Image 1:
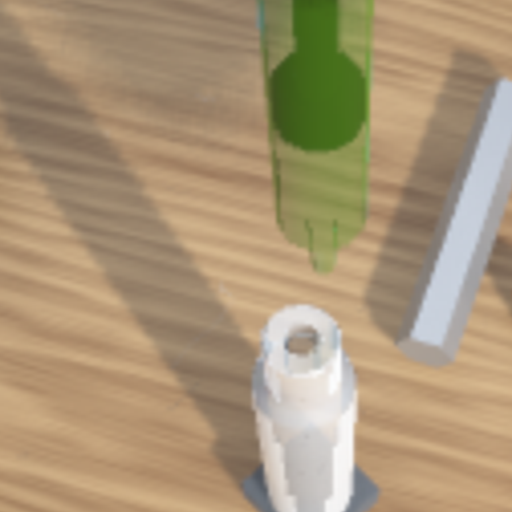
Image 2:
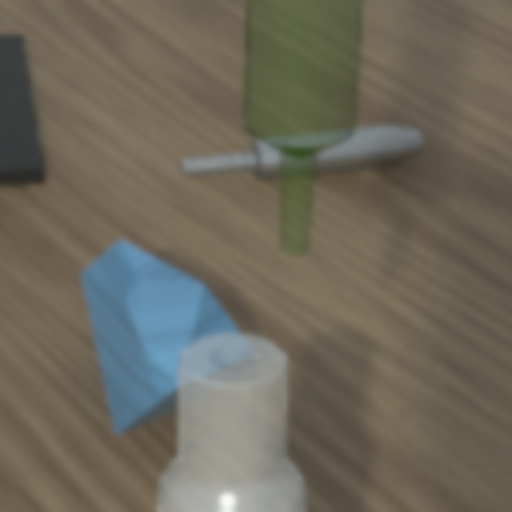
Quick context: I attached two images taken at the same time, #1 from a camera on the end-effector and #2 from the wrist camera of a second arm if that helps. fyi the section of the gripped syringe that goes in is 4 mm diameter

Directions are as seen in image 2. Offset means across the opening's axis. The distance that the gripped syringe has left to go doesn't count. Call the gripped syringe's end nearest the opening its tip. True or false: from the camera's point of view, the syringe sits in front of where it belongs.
False
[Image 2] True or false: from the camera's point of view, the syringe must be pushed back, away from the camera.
False
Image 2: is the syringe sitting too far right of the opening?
yes
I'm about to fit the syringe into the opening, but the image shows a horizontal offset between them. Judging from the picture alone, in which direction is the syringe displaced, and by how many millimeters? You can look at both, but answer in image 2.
Right, 6.7 mm.
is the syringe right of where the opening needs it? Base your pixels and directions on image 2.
yes
